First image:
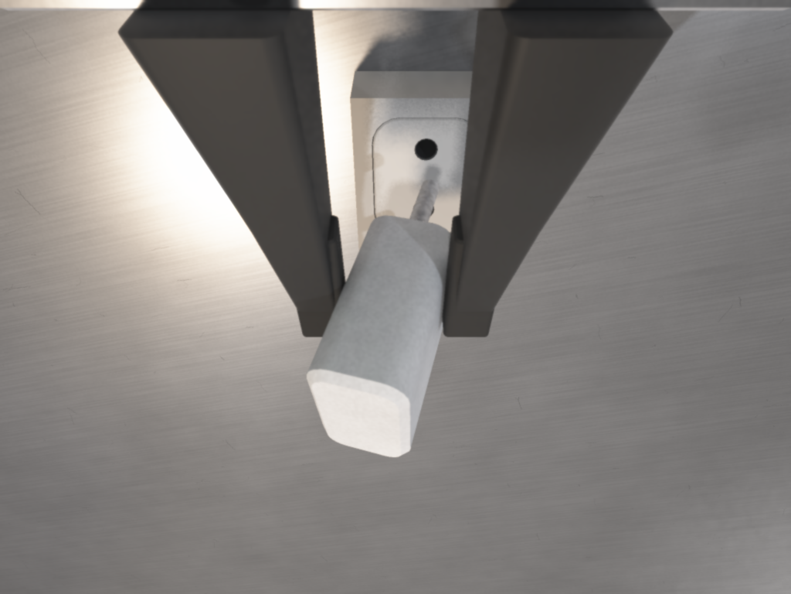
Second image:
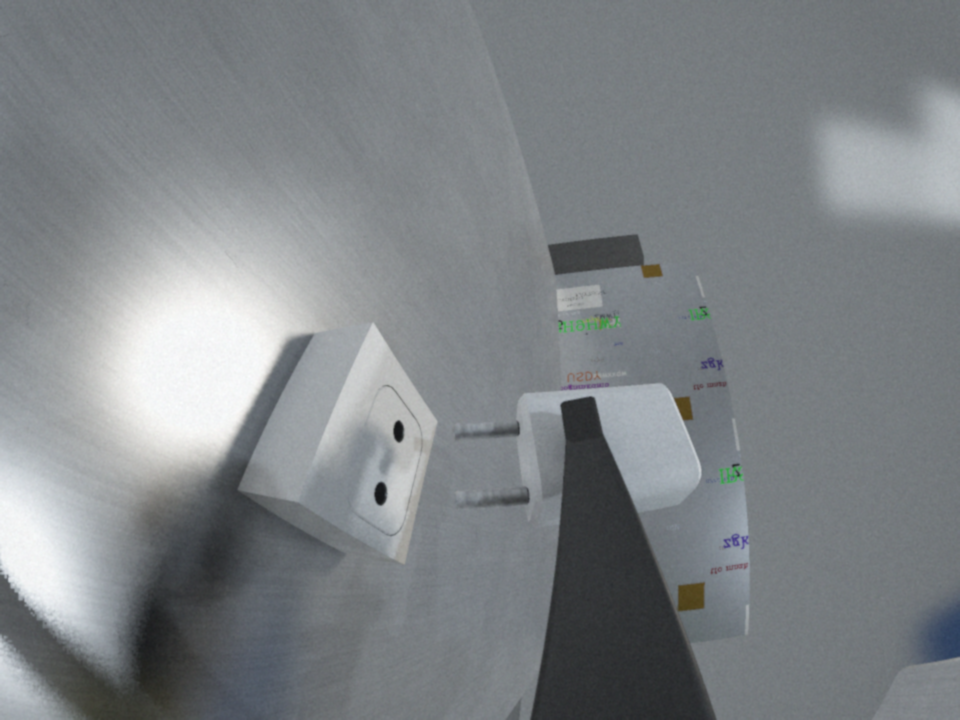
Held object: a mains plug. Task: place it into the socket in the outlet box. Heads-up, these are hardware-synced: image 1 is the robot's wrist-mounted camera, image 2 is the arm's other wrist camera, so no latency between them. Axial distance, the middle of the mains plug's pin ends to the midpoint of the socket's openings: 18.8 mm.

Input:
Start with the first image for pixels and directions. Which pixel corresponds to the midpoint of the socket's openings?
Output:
(424, 180)
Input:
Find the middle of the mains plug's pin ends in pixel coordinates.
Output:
(430, 214)
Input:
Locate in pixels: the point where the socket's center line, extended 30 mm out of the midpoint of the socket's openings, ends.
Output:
(430, 242)
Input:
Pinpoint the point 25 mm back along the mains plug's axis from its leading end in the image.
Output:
(404, 288)
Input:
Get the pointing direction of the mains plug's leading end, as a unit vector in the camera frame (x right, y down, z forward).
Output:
[0.27, -0.78, 0.57]
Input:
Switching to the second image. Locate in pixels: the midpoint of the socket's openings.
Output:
(390, 461)
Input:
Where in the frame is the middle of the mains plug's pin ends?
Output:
(453, 464)
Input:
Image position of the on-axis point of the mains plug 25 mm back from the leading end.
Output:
(555, 457)
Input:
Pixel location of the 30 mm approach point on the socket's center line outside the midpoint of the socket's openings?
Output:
(499, 462)
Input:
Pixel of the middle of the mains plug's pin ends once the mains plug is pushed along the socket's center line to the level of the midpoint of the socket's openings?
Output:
(388, 463)
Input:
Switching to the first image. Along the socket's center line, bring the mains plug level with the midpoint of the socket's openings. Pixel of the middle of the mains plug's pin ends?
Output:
(426, 178)
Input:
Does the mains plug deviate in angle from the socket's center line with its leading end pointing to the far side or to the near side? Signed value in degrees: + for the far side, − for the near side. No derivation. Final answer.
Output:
-10
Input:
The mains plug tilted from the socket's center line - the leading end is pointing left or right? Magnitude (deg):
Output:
Right, 17°
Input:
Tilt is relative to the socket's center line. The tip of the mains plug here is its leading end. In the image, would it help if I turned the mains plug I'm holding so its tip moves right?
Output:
No
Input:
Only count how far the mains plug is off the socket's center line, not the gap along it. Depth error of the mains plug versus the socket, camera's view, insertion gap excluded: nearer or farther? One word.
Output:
nearer
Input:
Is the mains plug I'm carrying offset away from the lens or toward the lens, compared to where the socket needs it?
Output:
It's offset toward the lens.
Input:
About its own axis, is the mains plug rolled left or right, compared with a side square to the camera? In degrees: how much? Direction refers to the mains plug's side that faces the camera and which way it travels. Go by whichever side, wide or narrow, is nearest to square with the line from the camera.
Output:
Left, 12°
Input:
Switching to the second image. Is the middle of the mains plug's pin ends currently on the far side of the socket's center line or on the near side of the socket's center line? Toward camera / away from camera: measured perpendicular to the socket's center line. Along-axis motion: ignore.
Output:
Near side
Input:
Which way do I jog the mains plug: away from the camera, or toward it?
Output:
away
